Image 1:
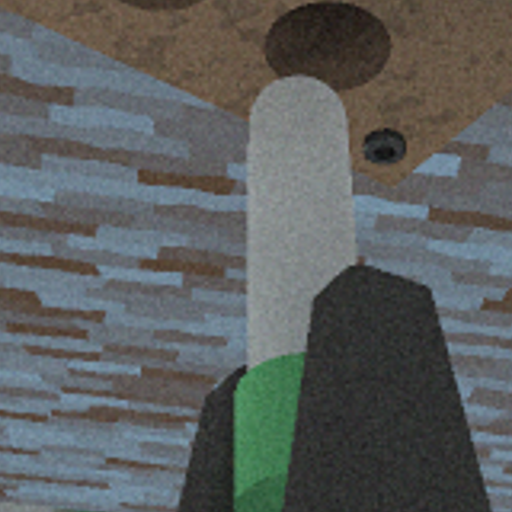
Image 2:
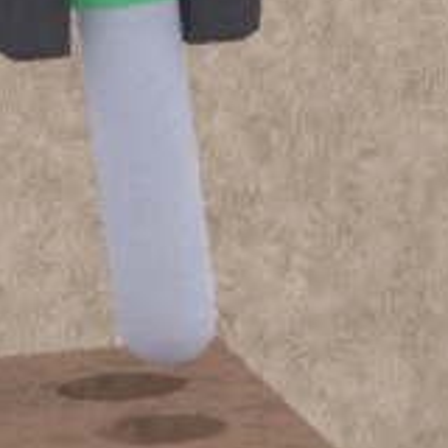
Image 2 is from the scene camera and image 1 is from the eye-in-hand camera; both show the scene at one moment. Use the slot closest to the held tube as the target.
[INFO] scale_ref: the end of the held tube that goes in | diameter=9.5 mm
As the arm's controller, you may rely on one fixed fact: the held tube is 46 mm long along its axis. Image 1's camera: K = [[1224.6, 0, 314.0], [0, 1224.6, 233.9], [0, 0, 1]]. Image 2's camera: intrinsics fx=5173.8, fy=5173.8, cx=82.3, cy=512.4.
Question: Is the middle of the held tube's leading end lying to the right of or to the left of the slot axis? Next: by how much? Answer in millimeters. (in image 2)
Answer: 5.0 mm right
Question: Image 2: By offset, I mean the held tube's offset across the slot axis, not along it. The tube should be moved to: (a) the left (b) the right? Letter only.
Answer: a
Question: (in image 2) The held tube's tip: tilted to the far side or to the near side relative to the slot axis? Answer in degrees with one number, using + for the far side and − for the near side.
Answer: 2
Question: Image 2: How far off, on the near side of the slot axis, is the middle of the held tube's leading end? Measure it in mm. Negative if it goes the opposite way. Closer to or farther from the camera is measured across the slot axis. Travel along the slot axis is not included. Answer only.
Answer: -0.8
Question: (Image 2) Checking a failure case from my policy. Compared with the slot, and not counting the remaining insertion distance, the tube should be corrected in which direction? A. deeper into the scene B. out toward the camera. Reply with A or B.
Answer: B
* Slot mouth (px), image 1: x=327, y=49
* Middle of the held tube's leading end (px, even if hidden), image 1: x=296, y=92
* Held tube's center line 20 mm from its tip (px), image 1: x=302, y=245
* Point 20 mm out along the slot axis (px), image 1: x=330, y=212
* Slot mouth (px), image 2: x=121, y=386
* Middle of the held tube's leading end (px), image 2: x=172, y=363
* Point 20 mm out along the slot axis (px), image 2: x=109, y=179
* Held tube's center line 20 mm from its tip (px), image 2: x=146, y=158
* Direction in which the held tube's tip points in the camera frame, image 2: [0.13, 0.95, 0.28]
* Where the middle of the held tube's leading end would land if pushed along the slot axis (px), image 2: x=173, y=382
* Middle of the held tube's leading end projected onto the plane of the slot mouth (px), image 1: x=297, y=78
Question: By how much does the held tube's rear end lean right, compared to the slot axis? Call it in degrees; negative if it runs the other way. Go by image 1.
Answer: 1
